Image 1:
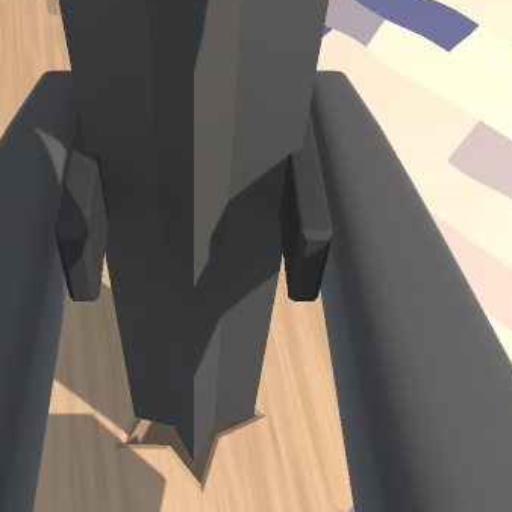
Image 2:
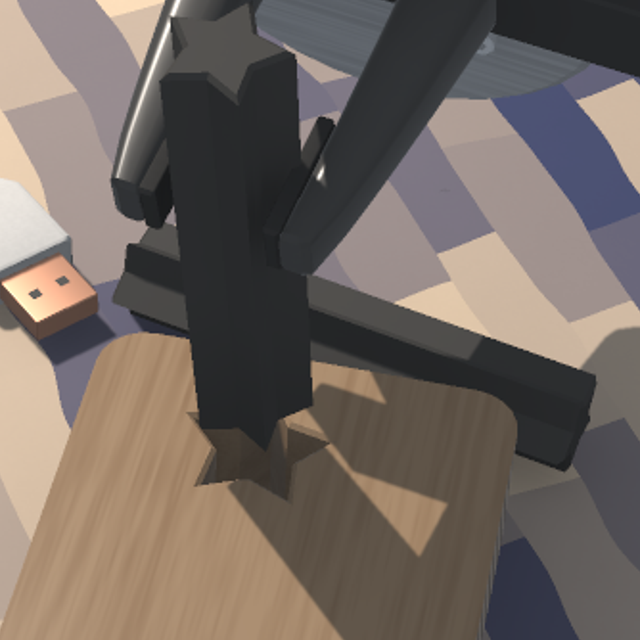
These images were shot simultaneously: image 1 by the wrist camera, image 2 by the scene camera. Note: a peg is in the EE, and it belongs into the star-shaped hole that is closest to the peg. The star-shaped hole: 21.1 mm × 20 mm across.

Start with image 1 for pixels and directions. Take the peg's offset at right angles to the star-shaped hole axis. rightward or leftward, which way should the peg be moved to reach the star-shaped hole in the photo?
leftward
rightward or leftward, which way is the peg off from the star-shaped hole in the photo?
rightward
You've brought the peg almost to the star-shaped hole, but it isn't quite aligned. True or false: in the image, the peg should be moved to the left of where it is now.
True
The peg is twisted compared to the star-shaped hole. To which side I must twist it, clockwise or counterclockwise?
Counterclockwise
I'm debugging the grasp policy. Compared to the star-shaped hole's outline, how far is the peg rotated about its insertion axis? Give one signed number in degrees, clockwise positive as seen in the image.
11°
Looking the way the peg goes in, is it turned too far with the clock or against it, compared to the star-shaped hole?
With it
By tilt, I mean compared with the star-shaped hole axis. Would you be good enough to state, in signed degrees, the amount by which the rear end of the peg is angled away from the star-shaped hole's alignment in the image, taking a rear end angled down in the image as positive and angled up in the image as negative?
-9°
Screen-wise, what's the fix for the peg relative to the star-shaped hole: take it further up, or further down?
Take it further up on the screen.
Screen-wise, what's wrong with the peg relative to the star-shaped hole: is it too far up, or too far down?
It's too far down on the screen.
